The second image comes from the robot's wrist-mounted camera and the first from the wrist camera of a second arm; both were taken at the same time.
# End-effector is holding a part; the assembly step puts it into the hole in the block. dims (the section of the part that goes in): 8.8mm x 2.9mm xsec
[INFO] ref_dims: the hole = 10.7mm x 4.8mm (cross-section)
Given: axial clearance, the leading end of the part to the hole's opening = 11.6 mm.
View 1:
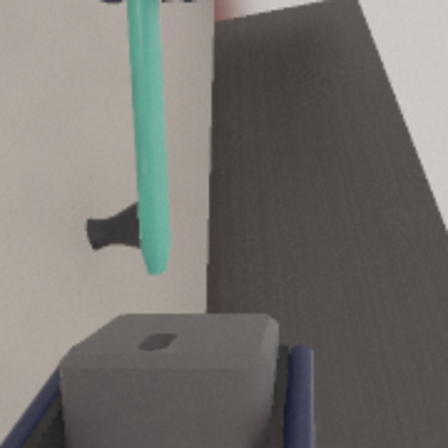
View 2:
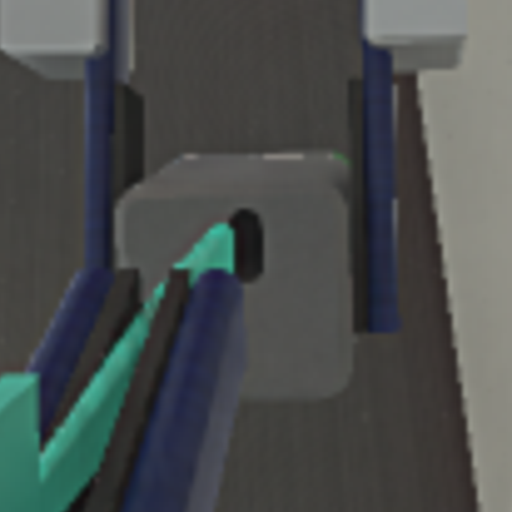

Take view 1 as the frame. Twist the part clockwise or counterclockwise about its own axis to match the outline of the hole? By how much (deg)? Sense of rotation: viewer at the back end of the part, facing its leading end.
2 deg counterclockwise
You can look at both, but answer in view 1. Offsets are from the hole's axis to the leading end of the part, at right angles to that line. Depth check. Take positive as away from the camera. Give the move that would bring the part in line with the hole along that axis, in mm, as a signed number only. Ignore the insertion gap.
+1.8
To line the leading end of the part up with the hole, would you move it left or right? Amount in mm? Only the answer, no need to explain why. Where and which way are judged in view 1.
0.5 mm left
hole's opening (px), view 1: (157, 341)
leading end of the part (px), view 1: (157, 272)
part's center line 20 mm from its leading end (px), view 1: (150, 142)
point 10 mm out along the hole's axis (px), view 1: (154, 281)
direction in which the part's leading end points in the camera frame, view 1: [0.01, 0.98, 0.19]
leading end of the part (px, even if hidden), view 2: (226, 251)
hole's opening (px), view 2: (246, 246)
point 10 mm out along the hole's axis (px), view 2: (236, 260)
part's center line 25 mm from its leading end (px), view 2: (192, 296)
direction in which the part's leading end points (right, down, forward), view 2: [0.01, -0.13, 0.99]
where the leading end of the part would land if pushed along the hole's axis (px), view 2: (238, 235)
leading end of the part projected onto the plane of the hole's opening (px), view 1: (161, 344)
